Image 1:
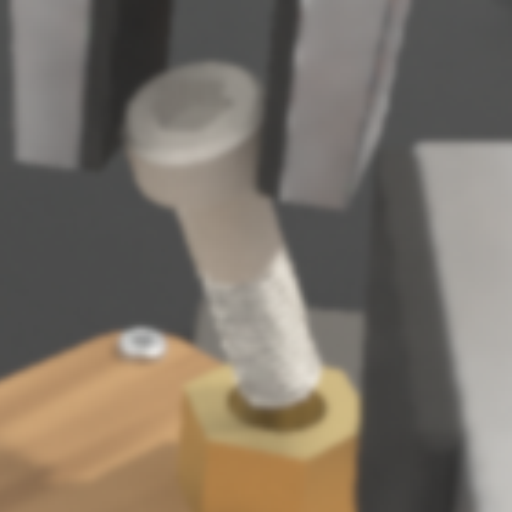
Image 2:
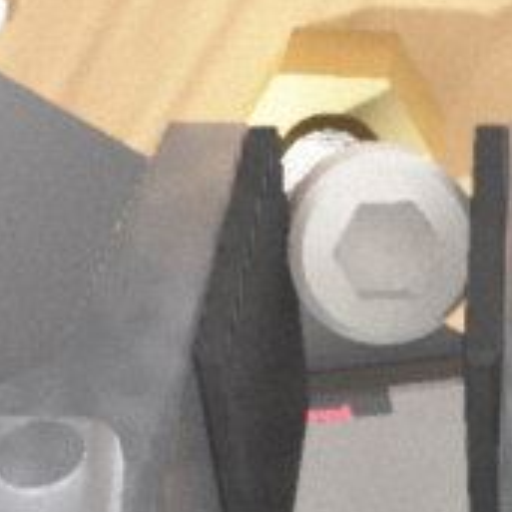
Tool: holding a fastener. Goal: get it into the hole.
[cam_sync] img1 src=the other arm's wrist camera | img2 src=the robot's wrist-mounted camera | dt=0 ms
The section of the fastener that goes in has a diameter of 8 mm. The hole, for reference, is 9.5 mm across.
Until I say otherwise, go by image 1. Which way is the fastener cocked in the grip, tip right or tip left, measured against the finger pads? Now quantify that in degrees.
14 degrees right
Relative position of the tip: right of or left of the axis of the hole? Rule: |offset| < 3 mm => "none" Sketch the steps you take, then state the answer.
Tip at (279, 376), hole at (277, 404)
Gap along the axis ≈ 3.2 mm
Pushed straight in, it lands at (276, 406)
Its miss has a component of 0.1 px left
Scale that way ≈ 10.76 px/mm
Offset = 0.1 / 10.76 = 0.0 mm
=> none
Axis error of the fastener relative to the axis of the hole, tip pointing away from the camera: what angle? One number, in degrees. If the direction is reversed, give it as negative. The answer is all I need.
16
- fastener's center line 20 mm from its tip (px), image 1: (229, 222)
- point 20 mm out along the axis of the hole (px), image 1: (294, 214)
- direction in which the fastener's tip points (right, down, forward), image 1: [0.25, 0.71, 0.65]
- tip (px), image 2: (326, 176)
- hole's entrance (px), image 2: (331, 163)
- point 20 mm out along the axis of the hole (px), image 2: (301, 282)
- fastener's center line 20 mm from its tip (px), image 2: (359, 216)
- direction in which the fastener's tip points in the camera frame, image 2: [-0.24, -0.14, 0.96]
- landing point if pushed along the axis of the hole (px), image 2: (331, 159)
